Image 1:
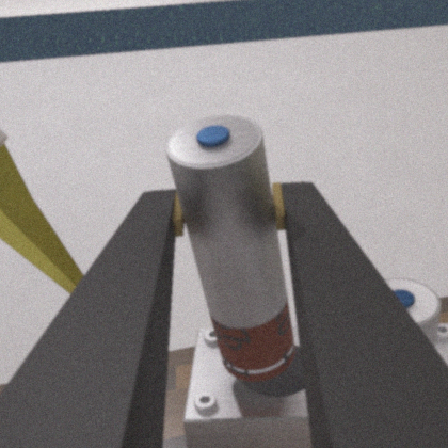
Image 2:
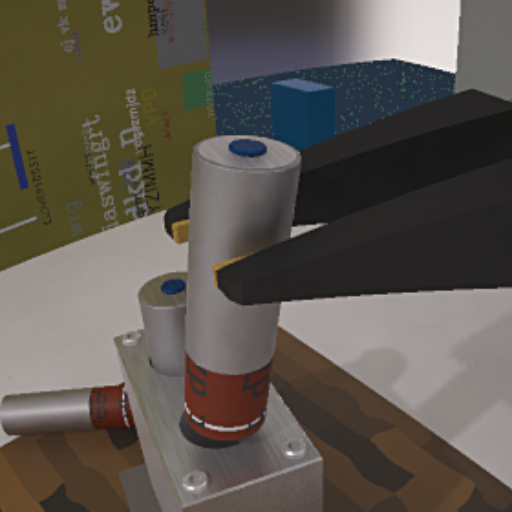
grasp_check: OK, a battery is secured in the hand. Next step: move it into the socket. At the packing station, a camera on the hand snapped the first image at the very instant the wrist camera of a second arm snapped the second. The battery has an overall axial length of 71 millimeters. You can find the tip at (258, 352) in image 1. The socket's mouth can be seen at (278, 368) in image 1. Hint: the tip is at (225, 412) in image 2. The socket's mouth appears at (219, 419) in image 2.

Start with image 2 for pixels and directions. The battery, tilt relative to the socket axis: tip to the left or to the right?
Left

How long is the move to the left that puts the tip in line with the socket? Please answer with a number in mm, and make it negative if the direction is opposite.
1.6

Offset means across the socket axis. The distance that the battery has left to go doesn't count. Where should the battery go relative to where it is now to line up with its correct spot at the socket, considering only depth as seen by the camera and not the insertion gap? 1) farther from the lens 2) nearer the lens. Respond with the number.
1

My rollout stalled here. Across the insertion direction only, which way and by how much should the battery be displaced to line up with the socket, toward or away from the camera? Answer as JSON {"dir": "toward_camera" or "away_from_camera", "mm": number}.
{"dir": "away_from_camera", "mm": 5.0}

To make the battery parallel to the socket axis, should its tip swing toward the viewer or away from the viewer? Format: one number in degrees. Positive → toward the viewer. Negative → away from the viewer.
3

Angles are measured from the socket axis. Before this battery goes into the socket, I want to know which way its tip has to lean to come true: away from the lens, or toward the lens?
Toward the lens
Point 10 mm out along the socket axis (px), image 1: (277, 342)
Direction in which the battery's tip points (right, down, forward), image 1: [0.11, 0.75, 0.65]
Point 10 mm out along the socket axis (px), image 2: (215, 391)
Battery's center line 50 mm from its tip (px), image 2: (239, 239)
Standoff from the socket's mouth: 6.7 mm
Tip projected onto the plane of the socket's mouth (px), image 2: (227, 431)
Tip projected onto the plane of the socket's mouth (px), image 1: (259, 369)
